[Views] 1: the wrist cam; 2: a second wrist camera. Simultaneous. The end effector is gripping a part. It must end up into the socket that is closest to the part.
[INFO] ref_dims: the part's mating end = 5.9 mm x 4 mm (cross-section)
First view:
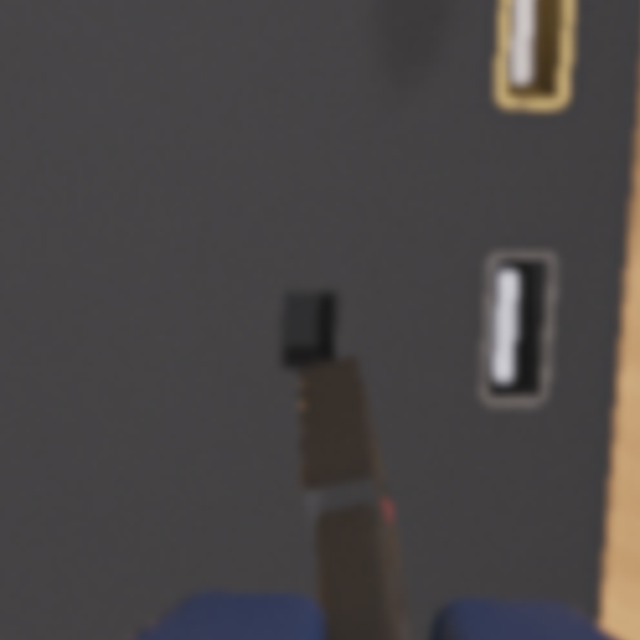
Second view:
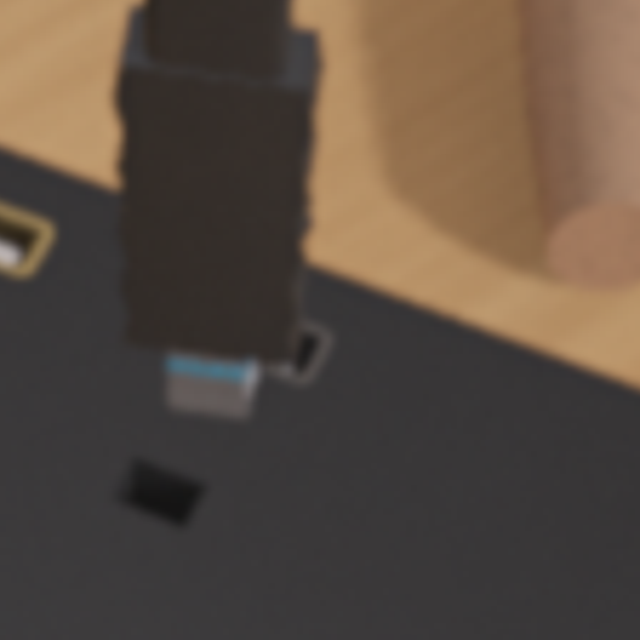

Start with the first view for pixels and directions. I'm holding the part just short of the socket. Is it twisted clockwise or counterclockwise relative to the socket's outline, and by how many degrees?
Counterclockwise, 14 degrees.

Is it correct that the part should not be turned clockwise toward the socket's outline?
No

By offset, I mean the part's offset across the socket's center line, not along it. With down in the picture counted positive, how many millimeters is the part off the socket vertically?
4 mm

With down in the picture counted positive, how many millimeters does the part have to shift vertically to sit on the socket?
-4 mm

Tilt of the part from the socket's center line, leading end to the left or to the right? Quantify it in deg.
9° right

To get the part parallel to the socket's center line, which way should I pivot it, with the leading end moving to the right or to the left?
left
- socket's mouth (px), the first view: [309, 330]
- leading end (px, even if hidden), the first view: [342, 411]
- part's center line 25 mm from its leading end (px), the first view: [351, 501]
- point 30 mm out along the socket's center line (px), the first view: [380, 415]
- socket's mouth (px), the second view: [159, 492]
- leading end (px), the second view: [212, 391]
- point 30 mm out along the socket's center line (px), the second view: [179, 233]
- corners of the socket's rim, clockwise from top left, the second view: [133, 456], [208, 485], [184, 529], [109, 499]
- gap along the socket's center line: 15 mm
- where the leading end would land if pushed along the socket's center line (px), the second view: [200, 506]
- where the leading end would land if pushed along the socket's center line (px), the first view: [310, 370]

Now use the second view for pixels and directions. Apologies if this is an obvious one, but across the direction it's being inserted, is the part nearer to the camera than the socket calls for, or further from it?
nearer

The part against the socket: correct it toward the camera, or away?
away
